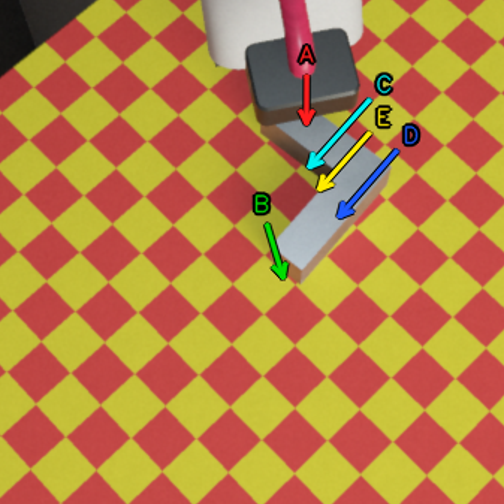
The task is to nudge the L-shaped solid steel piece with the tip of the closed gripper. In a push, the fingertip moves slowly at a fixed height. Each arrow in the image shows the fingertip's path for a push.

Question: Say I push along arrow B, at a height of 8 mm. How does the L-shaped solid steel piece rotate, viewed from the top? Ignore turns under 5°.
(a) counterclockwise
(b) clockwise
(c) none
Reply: a
